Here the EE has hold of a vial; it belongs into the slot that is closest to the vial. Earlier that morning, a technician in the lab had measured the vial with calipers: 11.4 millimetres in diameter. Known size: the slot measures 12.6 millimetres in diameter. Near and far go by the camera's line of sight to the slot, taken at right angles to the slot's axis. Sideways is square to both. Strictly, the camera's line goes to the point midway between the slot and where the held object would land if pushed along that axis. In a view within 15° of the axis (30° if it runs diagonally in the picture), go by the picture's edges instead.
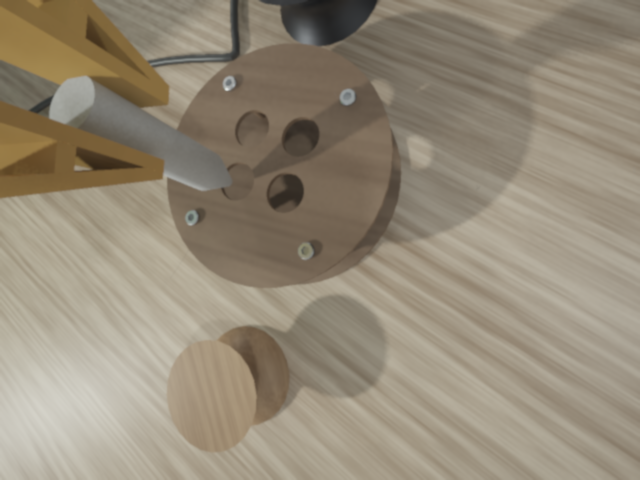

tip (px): (228, 181)
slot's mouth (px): (237, 181)
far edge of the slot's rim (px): (222, 175)
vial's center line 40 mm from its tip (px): (109, 122)
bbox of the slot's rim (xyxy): [220, 162, 254, 200]
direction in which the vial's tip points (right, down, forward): [0.32, 0.16, 0.93]
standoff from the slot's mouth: 3.8 mm
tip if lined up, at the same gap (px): (230, 178)
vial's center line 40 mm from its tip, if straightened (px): (109, 133)
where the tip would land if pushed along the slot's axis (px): (235, 184)

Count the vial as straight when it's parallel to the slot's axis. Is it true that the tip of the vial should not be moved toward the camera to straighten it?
Yes

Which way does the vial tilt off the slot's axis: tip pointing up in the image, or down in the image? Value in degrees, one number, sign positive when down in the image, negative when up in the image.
2.9

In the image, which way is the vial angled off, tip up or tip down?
Tip down

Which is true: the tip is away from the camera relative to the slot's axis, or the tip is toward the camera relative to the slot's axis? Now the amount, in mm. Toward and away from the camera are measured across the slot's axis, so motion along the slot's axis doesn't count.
away, 0.1 mm
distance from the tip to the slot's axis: 1.2 mm
